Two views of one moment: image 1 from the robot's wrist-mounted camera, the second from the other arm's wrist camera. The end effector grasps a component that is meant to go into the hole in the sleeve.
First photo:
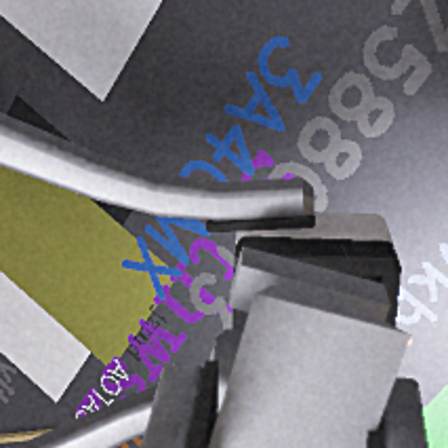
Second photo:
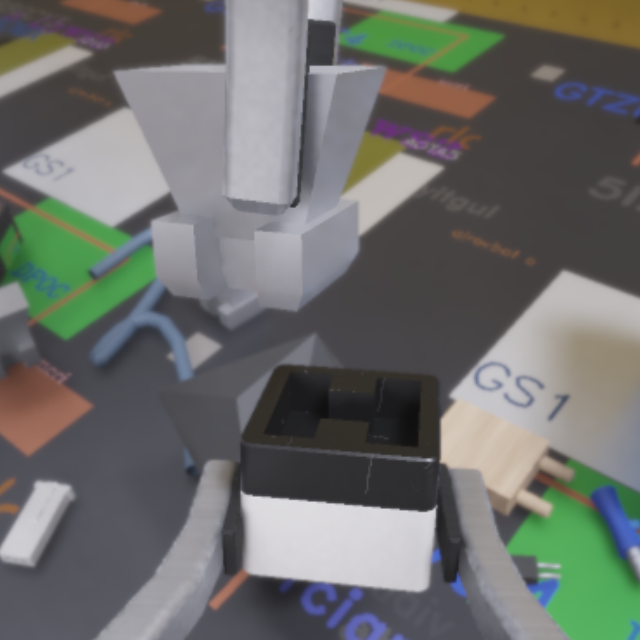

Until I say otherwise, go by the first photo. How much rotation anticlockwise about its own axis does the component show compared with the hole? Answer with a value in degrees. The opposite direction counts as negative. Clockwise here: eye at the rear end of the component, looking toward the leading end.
-13.7

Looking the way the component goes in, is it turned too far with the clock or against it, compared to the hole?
With it

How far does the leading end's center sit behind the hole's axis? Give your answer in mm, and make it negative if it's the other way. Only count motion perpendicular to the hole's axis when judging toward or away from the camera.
-13

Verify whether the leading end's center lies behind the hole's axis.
No

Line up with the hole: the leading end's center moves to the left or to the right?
Right

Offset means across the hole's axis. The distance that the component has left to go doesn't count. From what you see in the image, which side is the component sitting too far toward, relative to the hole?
The left

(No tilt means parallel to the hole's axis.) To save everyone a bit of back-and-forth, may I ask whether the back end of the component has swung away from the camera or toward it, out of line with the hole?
Toward

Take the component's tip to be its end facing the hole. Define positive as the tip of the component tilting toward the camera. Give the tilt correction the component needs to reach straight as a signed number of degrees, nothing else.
1.6

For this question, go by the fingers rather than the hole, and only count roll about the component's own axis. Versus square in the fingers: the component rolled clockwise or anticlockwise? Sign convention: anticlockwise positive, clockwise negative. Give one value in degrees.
-13.5

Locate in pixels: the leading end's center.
(292, 321)

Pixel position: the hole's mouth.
(314, 332)

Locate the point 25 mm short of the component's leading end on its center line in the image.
(296, 402)

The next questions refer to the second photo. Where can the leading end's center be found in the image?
(263, 283)

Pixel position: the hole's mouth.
(348, 405)

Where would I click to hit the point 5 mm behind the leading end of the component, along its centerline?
(262, 250)

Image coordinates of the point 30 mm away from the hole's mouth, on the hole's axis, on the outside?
(354, 225)

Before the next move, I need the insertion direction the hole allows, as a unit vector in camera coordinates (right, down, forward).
[-0.02, 0.92, 0.38]

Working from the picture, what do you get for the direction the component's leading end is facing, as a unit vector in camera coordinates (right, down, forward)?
[0.01, 0.92, 0.39]

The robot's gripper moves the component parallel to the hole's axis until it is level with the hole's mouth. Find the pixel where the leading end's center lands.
(265, 413)

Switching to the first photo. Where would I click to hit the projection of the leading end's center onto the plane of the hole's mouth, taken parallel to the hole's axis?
(289, 267)
